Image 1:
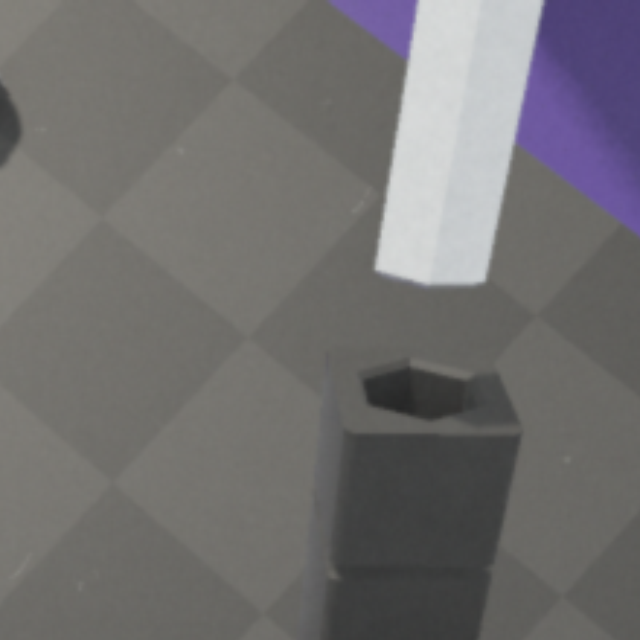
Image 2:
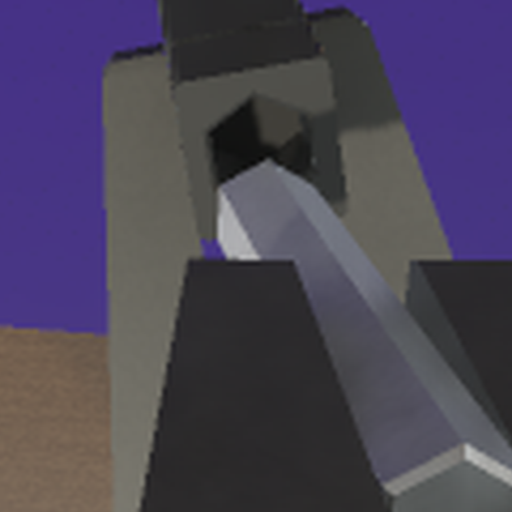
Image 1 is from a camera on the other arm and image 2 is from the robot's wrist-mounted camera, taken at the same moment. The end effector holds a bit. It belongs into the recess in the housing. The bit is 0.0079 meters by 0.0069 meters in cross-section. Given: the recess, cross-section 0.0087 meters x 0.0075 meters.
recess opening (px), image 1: x=419, y=388
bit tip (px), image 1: x=428, y=275
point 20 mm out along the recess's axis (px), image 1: x=466, y=84
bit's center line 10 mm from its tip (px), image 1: x=459, y=109
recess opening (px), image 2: x=262, y=151
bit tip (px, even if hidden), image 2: x=264, y=210
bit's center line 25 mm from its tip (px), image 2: x=321, y=304
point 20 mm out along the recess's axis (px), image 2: x=290, y=246
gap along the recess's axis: 8.7 mm
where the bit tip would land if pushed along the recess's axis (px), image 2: x=253, y=171
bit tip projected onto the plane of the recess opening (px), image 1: x=410, y=398

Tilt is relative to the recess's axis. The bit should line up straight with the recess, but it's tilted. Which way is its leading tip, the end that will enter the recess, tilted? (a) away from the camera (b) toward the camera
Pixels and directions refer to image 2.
a

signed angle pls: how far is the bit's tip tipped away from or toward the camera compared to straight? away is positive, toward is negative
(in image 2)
+6.3°

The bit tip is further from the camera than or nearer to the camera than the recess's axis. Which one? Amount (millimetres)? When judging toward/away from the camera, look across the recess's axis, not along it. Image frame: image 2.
further, 1.4 mm

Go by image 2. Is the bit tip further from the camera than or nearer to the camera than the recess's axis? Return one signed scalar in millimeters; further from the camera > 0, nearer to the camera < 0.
1.4

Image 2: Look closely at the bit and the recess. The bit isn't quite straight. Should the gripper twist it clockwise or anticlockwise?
anticlockwise

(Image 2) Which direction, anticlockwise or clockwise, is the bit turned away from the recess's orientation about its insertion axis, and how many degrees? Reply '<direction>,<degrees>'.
clockwise,11.6

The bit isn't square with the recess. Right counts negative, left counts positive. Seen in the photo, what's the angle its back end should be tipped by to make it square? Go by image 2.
4.2°

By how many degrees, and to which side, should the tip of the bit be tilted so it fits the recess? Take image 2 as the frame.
4.2° to the right

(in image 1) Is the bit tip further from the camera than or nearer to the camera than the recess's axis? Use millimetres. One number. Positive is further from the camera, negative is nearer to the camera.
-1.7

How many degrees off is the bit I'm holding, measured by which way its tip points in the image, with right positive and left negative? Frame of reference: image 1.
-2.0°

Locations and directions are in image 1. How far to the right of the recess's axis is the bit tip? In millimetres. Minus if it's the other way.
-0.5
